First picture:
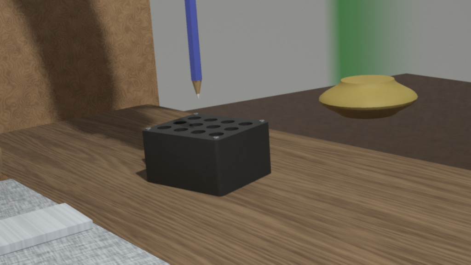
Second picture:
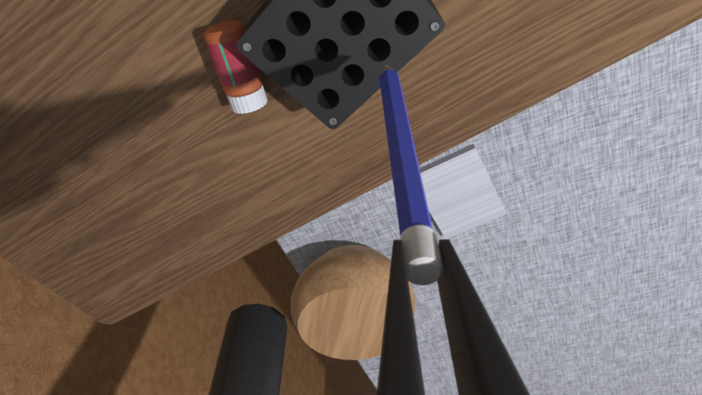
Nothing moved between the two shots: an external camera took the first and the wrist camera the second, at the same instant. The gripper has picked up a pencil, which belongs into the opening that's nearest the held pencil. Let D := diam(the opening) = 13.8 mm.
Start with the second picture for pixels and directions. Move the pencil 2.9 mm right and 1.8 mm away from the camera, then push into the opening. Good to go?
No. That move goes the wrong way. Shift the pencil 2.9 mm left and 1.8 mm away from the camera. Then slide it straight in.
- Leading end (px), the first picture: (198, 98)
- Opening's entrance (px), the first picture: (198, 131)
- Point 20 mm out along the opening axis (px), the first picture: (196, 110)
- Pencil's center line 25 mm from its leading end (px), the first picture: (195, 70)
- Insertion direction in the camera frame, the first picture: [0.06, 0.97, 0.24]
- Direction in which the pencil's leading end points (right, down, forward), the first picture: [0.07, 0.97, 0.23]
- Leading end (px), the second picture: (387, 65)
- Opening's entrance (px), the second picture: (378, 50)
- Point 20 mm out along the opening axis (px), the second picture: (381, 62)
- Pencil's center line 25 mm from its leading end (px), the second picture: (390, 85)
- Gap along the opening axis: 31.3 mm
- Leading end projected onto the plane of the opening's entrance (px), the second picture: (383, 46)
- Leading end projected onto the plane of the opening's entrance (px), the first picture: (200, 132)
